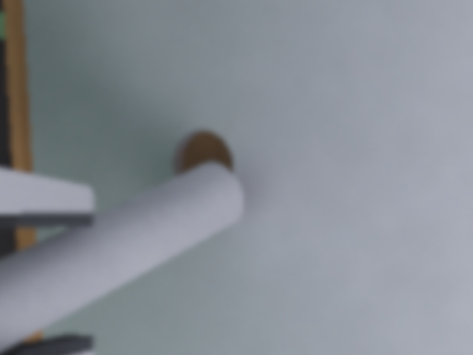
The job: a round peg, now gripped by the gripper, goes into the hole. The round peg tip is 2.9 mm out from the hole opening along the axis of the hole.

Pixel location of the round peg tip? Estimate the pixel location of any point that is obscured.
[217, 194]
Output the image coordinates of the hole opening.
[202, 164]
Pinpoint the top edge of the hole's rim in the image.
[197, 130]
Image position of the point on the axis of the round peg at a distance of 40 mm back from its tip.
[28, 290]
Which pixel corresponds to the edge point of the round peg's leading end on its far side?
[193, 195]
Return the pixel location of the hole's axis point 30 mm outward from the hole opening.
[98, 176]
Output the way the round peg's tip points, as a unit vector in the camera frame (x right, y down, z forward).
[0.59, -0.32, 0.74]
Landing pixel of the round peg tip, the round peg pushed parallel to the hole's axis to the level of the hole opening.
[226, 192]
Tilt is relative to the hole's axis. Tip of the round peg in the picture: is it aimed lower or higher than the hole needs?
higher
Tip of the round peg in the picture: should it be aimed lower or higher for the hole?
lower
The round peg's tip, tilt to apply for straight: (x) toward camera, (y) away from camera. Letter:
y
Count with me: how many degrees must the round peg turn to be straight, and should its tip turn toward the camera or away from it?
14 degrees, away from the camera.
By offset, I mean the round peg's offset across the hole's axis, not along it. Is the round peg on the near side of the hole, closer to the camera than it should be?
Yes
